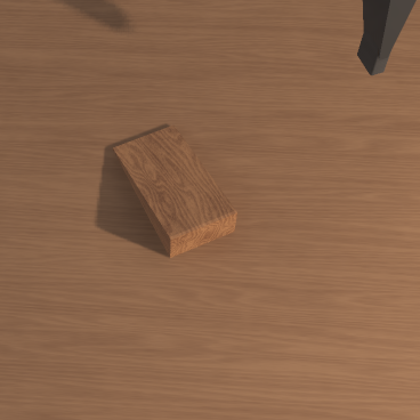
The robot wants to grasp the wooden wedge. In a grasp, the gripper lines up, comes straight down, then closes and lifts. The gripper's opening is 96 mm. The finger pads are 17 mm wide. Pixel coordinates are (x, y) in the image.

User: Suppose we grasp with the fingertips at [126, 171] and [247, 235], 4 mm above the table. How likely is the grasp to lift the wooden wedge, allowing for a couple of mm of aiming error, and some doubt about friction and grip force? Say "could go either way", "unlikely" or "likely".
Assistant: unlikely
